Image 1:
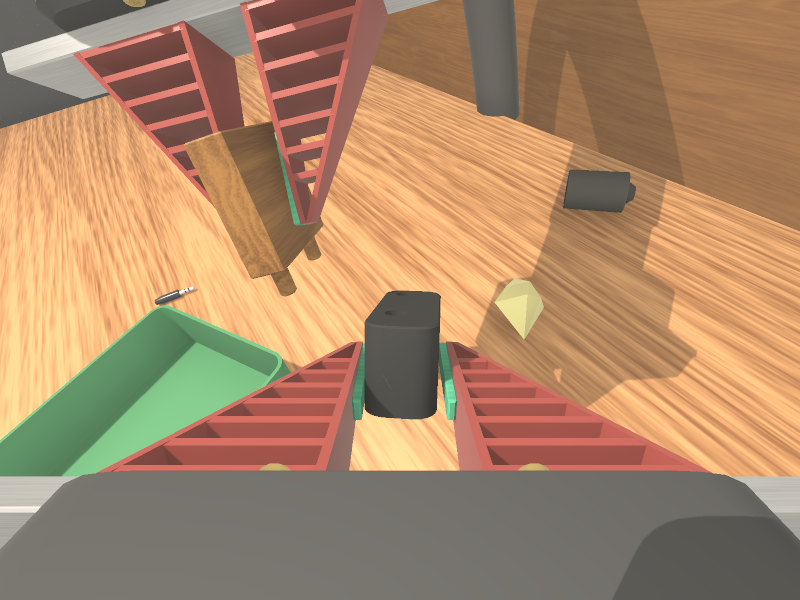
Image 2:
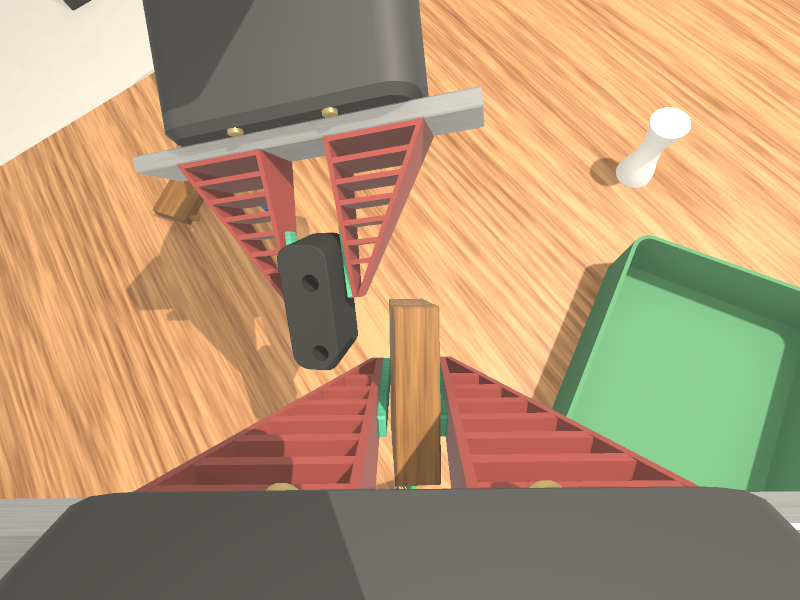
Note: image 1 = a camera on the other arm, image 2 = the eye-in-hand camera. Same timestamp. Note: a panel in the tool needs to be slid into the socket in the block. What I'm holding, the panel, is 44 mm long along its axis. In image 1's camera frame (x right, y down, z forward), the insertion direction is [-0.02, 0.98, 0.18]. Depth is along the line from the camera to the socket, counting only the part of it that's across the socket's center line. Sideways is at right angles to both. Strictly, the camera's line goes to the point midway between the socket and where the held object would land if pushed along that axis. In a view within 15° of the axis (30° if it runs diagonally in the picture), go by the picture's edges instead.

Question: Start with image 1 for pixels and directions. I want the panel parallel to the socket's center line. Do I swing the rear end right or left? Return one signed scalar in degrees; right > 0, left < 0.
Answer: 19.4
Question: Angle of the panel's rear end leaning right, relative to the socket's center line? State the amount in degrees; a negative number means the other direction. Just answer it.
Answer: -19.4
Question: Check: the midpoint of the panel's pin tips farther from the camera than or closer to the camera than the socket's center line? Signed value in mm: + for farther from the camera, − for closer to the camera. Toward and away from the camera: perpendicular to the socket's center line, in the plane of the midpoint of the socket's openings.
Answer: 17
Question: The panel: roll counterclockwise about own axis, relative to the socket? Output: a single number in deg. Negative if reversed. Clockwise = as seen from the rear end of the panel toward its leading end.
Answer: -1.7
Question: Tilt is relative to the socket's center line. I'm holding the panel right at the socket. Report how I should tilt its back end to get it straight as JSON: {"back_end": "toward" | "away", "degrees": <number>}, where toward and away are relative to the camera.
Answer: {"back_end": "away", "degrees": 13.2}
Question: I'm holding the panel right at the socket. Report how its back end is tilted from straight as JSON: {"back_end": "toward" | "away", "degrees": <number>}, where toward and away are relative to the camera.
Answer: {"back_end": "toward", "degrees": 13.2}
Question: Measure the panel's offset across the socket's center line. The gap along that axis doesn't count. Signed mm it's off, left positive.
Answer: 29 mm
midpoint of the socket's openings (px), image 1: (401,302)
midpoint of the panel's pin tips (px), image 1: (303,274)
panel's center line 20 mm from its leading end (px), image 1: (277,214)
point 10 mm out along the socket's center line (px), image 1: (402,268)
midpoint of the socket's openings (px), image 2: (315,319)
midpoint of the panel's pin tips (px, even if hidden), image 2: (404,357)
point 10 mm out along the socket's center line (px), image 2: (302,331)
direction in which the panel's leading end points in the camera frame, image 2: [-0.06, -0.04, 1.00]
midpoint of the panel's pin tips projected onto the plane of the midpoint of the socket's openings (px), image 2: (408,348)
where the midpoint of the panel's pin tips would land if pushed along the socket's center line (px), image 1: (304,292)
